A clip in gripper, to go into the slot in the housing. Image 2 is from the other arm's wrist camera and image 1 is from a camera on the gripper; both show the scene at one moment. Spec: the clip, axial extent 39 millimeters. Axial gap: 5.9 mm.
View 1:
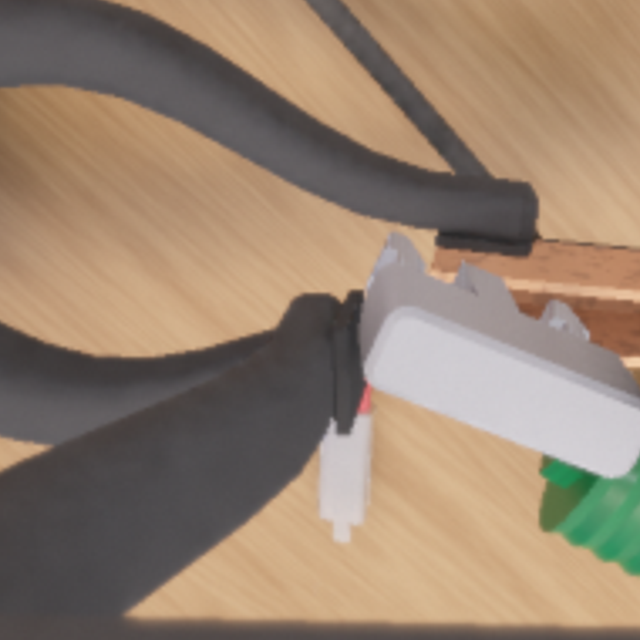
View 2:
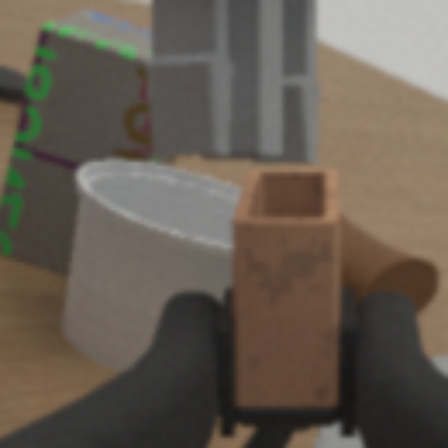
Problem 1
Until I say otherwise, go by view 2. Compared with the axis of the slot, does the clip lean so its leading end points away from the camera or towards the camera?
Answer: Towards

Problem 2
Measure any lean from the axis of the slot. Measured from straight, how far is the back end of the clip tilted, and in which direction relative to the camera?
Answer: 11°, away from the camera

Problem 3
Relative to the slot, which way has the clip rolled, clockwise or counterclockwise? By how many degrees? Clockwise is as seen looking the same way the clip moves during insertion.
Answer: 21° clockwise

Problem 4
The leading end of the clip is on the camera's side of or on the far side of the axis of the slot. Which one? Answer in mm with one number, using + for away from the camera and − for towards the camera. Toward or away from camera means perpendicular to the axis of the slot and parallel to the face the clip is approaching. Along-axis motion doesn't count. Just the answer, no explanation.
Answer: -11.1

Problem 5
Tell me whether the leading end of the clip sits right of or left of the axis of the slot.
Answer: Left

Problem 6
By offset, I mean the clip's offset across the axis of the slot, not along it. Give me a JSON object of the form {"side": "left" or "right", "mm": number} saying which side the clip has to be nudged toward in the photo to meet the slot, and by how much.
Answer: {"side": "right", "mm": 5.7}

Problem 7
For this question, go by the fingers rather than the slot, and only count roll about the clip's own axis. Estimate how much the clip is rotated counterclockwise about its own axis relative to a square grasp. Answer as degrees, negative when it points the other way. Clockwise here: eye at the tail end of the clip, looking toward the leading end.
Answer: -26
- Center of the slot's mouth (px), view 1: (545, 320)
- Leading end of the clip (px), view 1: (470, 292)
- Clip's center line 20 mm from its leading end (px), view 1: (491, 341)
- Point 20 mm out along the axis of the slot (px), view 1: (545, 369)
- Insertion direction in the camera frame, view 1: [0.00, -0.35, 0.94]
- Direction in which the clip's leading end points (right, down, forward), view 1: [-0.19, -0.36, 0.91]
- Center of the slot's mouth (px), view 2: (289, 193)
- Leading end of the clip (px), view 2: (240, 159)
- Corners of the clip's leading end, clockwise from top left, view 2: (150, 155), (217, 153), (318, 163), (260, 164)
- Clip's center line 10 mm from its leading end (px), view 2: (240, 71)
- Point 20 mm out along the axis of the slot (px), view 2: (288, 28)
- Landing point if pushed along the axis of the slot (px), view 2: (241, 210)
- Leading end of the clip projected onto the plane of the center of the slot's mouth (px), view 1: (473, 280)

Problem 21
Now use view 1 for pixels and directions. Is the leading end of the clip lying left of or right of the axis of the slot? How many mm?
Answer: 11.4 mm left

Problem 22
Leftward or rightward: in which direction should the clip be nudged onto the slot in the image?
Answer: Rightward
